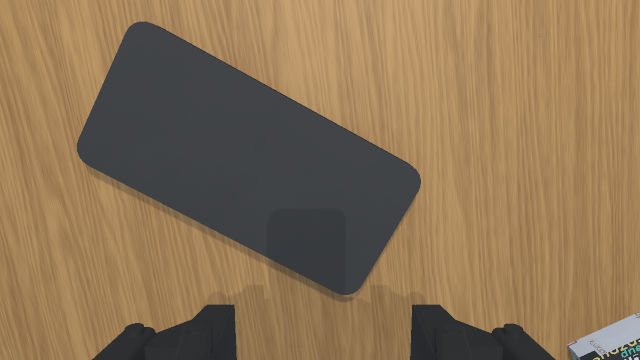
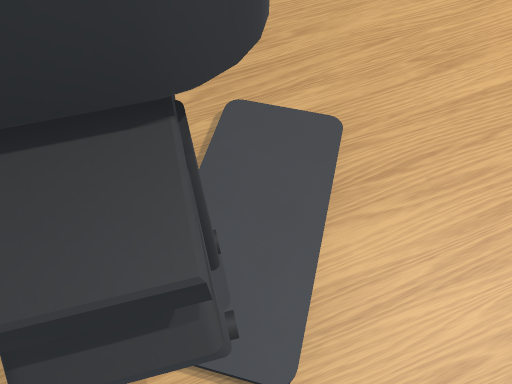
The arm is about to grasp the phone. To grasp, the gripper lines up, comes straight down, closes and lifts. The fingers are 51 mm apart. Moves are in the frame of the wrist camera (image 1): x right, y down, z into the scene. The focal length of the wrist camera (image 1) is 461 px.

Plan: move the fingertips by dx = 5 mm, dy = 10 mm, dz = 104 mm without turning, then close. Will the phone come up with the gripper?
No.

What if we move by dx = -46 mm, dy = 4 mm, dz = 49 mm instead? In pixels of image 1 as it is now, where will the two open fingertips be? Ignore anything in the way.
(141, 302) and (269, 302)

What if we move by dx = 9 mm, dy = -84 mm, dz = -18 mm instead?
(258, 26) and (461, 25)

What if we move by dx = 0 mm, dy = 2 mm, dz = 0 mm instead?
(235, 342) and (410, 342)

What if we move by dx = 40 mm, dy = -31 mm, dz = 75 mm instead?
(353, 210) and (465, 210)
